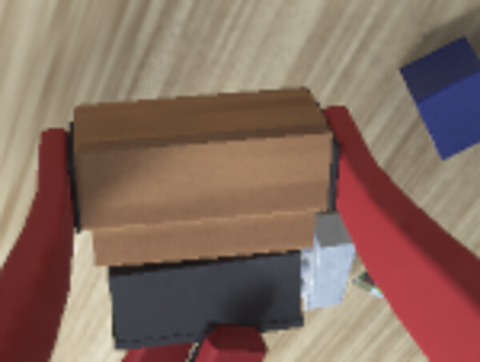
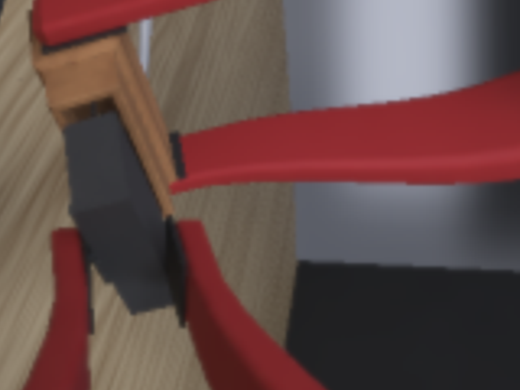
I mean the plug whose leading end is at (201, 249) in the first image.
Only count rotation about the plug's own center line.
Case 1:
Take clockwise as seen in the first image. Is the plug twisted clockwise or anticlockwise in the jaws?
clockwise
